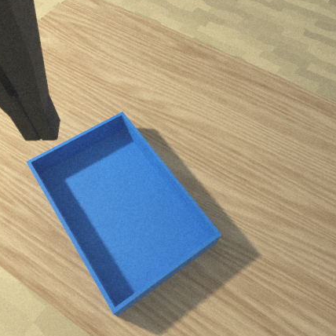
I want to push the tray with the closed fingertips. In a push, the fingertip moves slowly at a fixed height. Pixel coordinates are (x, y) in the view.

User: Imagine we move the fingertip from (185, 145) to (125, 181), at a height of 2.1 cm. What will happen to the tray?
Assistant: It slides, and turns counterclockwise by about 10° (seen from above).
